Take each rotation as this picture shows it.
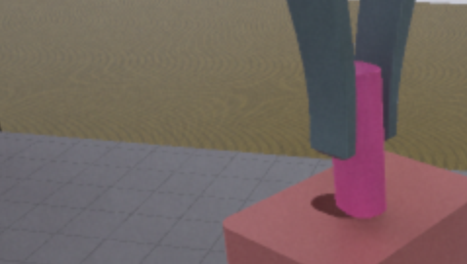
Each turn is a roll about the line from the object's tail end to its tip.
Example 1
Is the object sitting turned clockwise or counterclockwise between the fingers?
Clockwise
